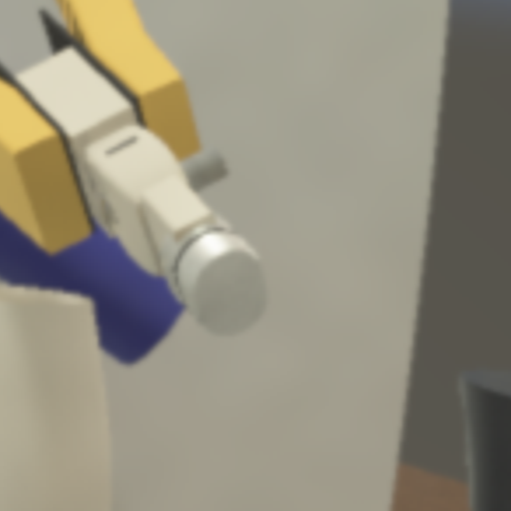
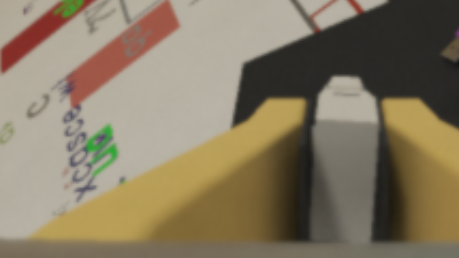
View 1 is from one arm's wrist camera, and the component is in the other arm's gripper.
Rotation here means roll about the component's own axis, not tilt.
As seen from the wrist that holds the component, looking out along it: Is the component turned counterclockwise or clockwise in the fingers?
clockwise

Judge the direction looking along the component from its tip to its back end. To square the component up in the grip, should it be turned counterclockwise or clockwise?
clockwise
